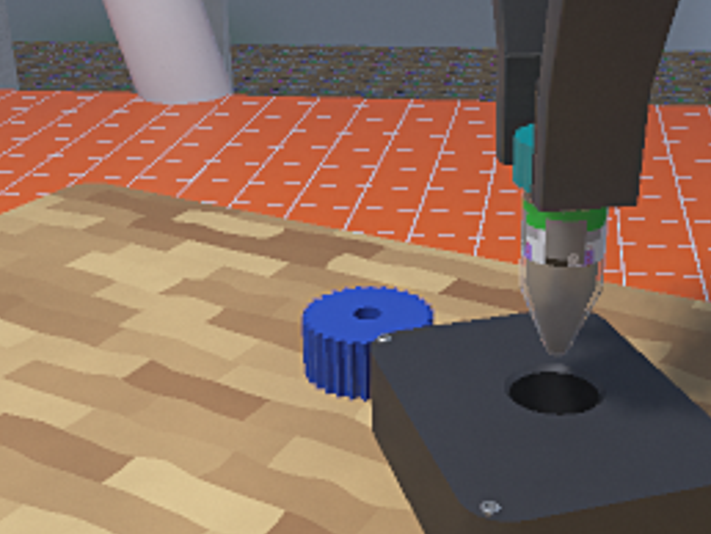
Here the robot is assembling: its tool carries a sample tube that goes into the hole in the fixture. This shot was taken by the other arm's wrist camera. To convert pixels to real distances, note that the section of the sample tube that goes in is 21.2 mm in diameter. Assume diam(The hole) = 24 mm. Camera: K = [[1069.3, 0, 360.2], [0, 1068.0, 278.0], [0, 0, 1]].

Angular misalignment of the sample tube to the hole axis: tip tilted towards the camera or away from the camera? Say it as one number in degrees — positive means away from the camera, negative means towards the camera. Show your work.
Tip at (556, 351)
30 mm back along its center line: (562, 246)
If it were straight, that would be at (562, 246)
The difference has a component of 0.0 px away from the camera
At about 1.5 px/mm, that's 0.0 / 1.5 = 0.0 mm
Its rear end leans asin(0.0 / 30) = 0° that way
=> 0
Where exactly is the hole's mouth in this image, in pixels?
(554, 388)
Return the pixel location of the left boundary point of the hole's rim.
(509, 385)
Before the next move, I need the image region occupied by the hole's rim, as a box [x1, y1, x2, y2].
[509, 367, 599, 411]
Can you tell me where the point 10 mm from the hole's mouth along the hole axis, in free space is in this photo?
(556, 355)
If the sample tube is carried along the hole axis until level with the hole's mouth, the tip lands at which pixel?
(554, 388)
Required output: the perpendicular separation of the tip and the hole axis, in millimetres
0.0 mm
